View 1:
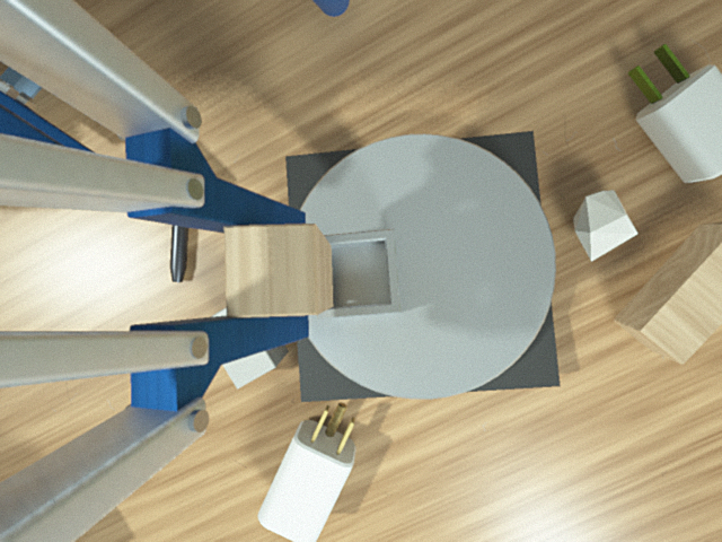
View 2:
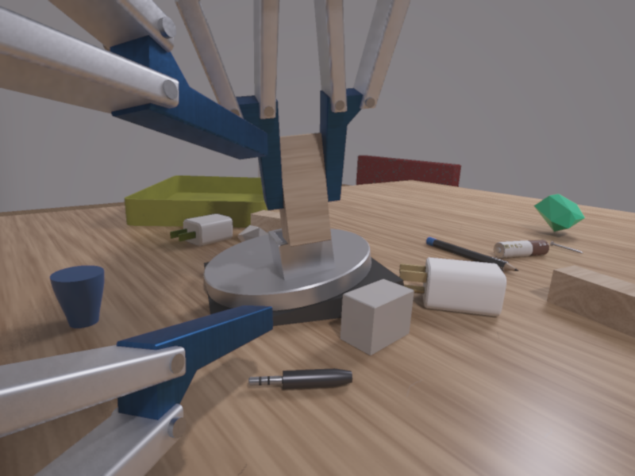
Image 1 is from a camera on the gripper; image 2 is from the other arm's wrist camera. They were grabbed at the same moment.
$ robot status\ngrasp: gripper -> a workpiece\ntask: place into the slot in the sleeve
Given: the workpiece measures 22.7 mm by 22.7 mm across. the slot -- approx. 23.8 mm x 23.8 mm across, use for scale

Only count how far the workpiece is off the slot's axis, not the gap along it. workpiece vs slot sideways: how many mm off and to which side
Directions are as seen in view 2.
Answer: 4.3 mm, right
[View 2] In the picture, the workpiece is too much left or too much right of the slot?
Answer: Too much right
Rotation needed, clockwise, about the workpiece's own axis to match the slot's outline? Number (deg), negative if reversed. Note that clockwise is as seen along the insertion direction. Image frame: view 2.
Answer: -2.6
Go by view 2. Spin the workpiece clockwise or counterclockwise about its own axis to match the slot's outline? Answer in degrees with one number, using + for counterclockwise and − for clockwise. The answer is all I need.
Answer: 2.6
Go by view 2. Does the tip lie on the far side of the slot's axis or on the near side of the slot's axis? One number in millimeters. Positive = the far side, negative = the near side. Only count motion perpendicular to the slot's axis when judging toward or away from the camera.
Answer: -19.5
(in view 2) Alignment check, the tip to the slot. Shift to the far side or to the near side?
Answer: far side
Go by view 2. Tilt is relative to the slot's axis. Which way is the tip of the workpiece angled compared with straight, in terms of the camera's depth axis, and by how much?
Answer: Toward the camera, 4.7°
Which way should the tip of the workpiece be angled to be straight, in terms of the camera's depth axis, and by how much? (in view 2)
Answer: Away from the camera, 4.7°
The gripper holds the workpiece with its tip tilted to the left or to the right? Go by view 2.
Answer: The tip is tilted to the left.
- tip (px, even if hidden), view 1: (302, 277)
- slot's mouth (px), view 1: (355, 273)
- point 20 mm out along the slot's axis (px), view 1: (349, 268)
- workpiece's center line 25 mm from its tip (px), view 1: (291, 274)
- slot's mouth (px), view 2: (297, 232)
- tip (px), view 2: (306, 239)
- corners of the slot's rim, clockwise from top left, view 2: (274, 231), (310, 223), (322, 233), (283, 242)
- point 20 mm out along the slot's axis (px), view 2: (292, 200)
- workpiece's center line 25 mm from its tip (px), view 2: (301, 194)
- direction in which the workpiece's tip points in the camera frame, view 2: [0.10, 0.97, 0.24]
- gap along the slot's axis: 1.5 mm
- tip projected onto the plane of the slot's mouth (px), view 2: (306, 241)
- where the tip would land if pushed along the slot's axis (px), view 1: (302, 277)
